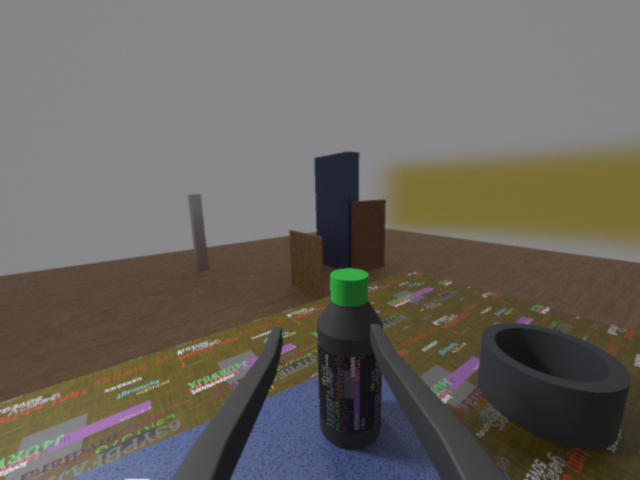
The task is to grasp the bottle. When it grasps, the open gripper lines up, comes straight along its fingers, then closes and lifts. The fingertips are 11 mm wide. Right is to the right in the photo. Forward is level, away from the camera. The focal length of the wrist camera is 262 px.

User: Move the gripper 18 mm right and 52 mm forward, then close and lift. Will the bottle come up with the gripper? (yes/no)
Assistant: yes

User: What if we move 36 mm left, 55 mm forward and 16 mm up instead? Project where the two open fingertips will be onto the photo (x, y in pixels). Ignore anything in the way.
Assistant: (243, 277) and (308, 275)

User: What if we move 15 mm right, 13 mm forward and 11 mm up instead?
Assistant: (309, 306) and (391, 304)

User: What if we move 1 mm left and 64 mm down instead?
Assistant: (286, 432) and (367, 430)

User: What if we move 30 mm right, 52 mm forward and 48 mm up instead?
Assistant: (331, 233) and (399, 231)

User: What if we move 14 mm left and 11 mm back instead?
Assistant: (251, 348) and (346, 345)

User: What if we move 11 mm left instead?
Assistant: (263, 336) and (350, 333)

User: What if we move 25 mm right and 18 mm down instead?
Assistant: (327, 363) and (413, 360)

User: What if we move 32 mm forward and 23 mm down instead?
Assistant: (290, 340) and (361, 338)
